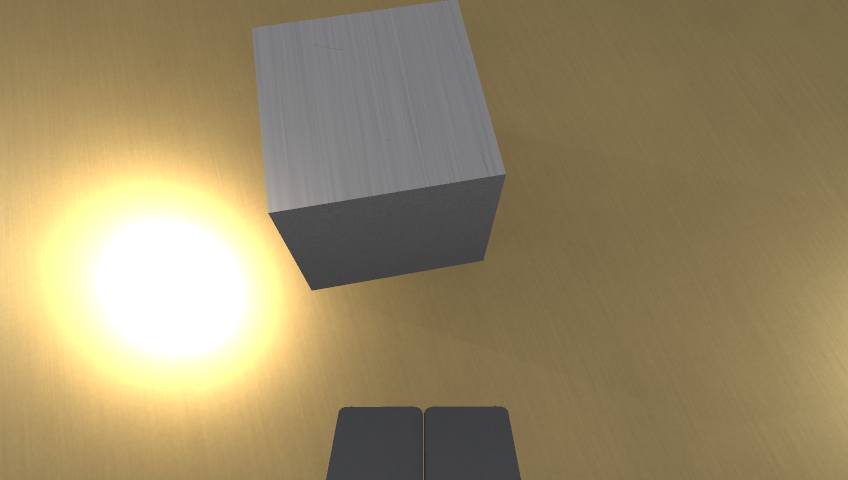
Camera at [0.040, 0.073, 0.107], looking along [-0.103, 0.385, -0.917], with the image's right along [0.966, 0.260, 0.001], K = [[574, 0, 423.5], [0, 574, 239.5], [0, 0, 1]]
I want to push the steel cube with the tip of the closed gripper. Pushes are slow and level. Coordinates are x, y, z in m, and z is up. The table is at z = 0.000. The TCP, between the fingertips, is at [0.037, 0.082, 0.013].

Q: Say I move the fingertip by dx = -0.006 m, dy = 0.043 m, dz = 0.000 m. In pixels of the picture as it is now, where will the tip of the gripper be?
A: [451, 181]

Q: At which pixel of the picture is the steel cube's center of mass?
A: [379, 155]

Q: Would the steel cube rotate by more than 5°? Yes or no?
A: Yes

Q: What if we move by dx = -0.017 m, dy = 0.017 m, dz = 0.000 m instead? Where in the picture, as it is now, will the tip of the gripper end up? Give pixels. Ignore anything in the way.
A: [354, 294]
